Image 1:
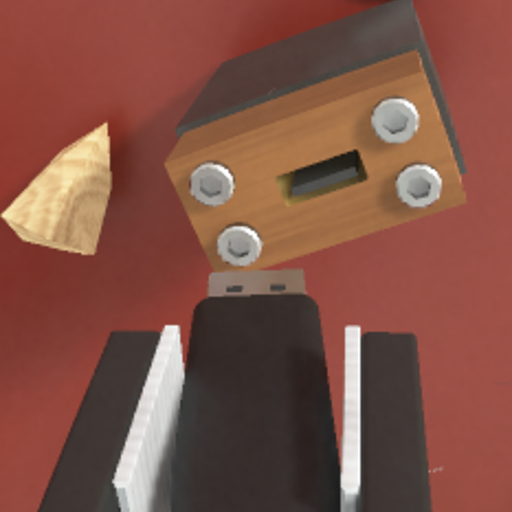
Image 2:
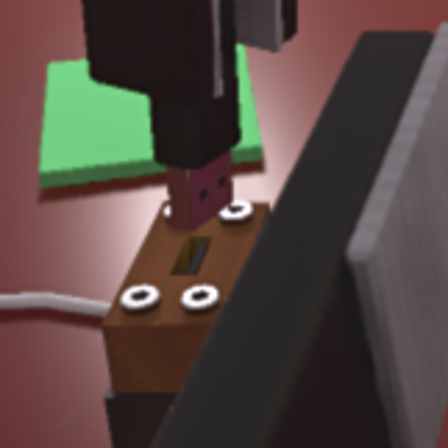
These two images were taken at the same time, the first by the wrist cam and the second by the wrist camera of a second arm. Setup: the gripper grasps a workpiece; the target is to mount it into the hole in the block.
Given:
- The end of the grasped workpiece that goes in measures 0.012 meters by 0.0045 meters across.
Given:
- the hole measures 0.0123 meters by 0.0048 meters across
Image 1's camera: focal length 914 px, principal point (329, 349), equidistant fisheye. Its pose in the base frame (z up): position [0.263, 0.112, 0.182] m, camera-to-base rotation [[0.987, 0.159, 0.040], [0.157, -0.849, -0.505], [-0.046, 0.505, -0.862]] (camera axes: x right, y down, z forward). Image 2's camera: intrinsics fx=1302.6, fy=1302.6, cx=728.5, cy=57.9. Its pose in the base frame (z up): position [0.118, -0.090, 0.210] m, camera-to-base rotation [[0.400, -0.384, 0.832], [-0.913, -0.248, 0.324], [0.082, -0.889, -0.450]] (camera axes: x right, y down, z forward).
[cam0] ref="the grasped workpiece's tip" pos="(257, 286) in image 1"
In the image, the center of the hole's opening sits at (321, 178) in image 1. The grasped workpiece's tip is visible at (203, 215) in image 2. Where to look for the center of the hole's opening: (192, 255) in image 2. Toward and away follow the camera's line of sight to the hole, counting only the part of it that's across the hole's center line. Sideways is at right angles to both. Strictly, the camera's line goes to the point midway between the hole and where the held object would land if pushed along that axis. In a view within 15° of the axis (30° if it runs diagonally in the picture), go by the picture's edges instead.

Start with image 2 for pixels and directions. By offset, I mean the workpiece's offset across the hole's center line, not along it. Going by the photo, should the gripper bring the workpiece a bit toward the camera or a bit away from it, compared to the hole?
A bit away from the camera, 11.5 mm.
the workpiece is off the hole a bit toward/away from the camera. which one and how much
toward, 11.5 mm
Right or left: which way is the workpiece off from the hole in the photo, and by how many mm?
Right, 2.6 mm
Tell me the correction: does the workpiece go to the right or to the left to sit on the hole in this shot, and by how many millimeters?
To the left, 2.6 millimeters
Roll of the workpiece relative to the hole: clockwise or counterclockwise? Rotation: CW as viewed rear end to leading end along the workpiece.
Clockwise
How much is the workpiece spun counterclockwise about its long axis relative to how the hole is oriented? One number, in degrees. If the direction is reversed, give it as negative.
-20
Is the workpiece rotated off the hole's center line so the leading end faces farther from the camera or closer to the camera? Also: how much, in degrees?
6 degrees closer
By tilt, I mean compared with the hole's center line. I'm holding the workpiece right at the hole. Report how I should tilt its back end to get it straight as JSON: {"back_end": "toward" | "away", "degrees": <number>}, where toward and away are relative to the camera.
{"back_end": "toward", "degrees": 6}
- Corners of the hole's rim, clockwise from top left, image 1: (274, 177), (357, 148), (369, 179), (286, 207)
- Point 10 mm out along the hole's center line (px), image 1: (317, 204)
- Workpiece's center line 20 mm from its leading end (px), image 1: (256, 362)
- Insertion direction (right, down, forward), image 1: [0.05, -0.50, 0.86]
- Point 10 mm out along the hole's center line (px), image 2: (186, 209)
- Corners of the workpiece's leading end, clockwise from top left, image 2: (169, 228), (212, 199), (235, 203), (193, 233)
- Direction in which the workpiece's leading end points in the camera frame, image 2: [-0.08, 0.94, 0.34]
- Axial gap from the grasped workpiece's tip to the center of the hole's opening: 15.6 mm
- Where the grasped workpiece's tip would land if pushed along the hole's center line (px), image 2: (211, 289)
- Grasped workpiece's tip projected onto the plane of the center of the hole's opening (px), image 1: (269, 237)
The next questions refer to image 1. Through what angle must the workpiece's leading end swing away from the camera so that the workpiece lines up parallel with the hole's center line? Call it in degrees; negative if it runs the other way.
-3
